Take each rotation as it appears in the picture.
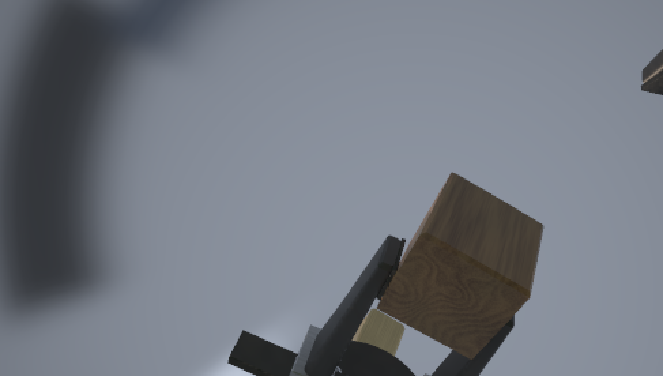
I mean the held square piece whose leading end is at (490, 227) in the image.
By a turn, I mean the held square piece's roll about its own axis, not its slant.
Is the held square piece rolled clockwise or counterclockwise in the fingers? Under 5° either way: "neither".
clockwise

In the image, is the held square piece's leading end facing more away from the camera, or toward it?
toward
